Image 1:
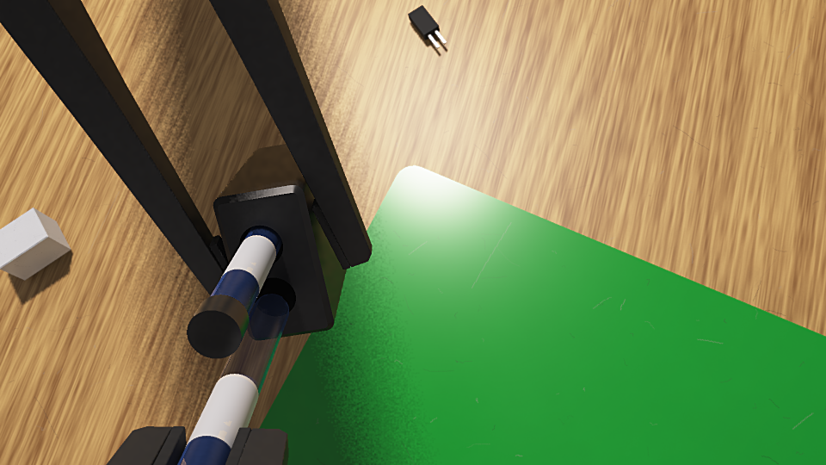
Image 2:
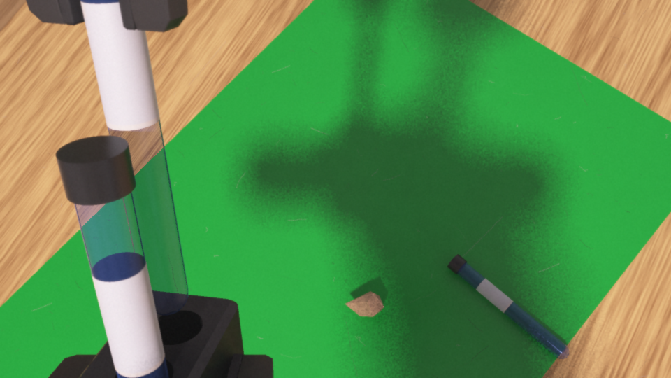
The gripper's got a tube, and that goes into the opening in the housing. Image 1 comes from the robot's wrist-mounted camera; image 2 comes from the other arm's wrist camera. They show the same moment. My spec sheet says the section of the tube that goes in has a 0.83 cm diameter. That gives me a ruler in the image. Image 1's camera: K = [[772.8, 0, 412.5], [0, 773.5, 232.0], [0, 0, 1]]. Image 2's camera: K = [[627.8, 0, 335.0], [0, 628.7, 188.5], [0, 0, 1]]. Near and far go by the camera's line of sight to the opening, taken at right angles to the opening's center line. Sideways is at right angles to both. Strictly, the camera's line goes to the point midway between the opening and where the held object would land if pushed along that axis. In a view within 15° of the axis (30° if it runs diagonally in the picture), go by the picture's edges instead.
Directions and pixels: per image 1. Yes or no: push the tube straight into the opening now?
Yes. It's lined up and straight, so push it straight in.
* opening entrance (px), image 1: (274, 297)
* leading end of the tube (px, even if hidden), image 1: (274, 303)
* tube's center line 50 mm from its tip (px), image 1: (221, 428)
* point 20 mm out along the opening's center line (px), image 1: (258, 337)
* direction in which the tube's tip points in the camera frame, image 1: [0.02, -0.35, 0.94]
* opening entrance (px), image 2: (176, 327)
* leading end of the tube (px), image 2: (169, 310)
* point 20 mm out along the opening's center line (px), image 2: (160, 239)
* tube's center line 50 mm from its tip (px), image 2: (120, 52)
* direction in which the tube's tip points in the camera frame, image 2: [0.03, 0.88, 0.47]
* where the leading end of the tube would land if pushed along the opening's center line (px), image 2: (172, 327)
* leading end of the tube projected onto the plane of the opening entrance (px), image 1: (277, 296)
